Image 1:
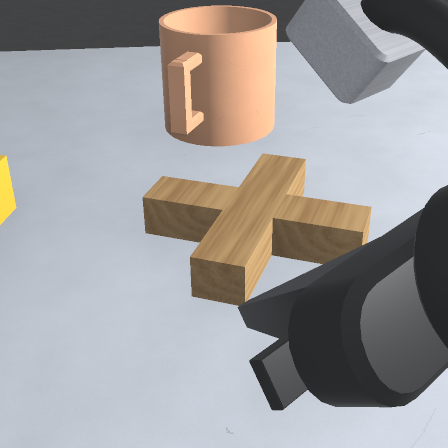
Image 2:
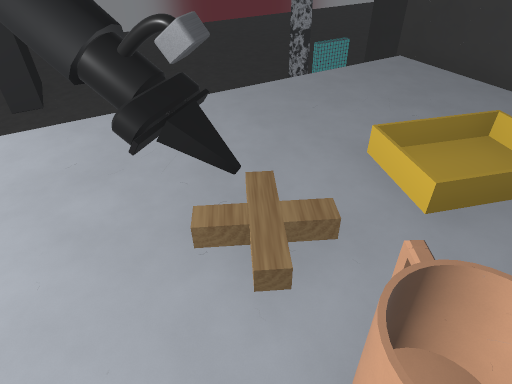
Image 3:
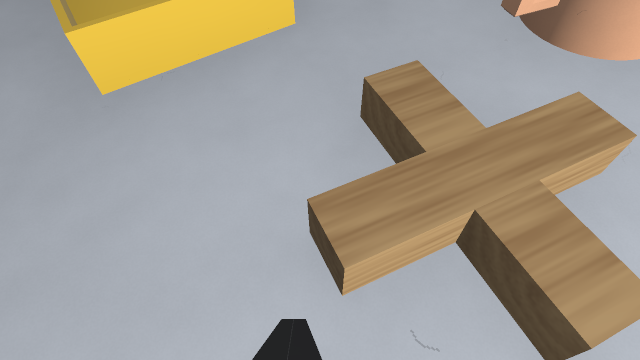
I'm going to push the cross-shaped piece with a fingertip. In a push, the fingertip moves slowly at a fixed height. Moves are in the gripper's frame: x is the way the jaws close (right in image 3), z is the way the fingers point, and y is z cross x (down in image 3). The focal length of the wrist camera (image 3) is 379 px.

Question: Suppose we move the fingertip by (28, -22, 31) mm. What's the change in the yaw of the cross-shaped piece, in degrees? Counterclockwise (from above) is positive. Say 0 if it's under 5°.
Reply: -7
